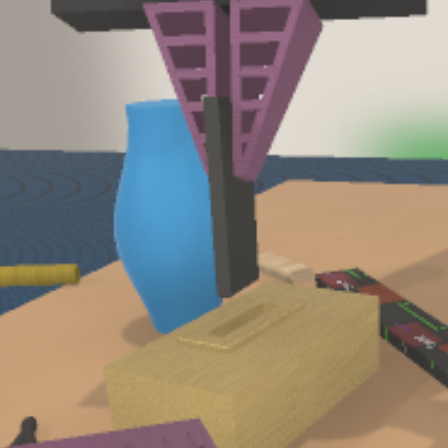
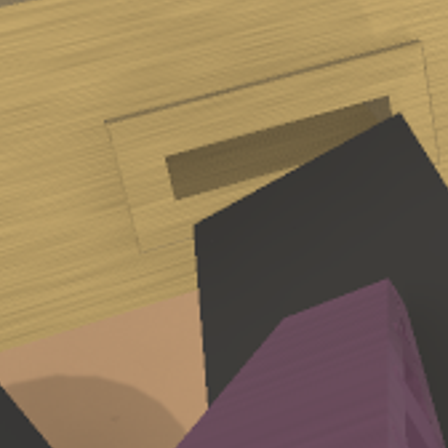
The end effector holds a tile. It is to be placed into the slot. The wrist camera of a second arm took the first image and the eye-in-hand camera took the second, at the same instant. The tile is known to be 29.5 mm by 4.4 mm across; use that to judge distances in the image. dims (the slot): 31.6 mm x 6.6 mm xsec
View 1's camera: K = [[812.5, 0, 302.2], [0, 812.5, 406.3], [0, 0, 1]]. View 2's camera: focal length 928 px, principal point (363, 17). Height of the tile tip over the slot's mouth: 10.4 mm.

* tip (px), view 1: (239, 287)
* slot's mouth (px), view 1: (243, 319)
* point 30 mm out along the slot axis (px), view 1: (235, 225)
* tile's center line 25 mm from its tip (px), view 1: (234, 206)
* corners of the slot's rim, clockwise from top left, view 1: (205, 334), (262, 302), (278, 305), (222, 337)
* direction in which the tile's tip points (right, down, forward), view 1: [0.04, 0.94, 0.33]
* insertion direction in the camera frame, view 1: [0.05, 0.90, 0.44]
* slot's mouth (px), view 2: (284, 146)
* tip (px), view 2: (304, 180)
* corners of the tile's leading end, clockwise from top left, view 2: (192, 224), (399, 110), (413, 138), (209, 250)
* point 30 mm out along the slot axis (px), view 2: (349, 247)
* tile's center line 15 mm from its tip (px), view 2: (325, 243)
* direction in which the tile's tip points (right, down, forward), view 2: [-0.21, -0.30, 0.93]
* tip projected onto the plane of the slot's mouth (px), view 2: (285, 150)
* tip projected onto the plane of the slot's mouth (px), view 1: (241, 319)
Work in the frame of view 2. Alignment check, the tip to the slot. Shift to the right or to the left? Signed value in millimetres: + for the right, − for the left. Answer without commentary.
0
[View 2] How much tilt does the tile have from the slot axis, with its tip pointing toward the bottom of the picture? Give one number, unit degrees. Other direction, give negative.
-4
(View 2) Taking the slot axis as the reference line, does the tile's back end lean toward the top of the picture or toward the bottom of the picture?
down
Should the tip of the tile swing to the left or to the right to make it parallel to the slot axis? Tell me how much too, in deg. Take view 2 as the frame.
6 degrees left
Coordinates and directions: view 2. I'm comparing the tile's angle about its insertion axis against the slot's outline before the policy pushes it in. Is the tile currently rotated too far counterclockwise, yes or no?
Yes.
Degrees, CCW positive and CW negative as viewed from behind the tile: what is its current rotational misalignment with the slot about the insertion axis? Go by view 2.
17°
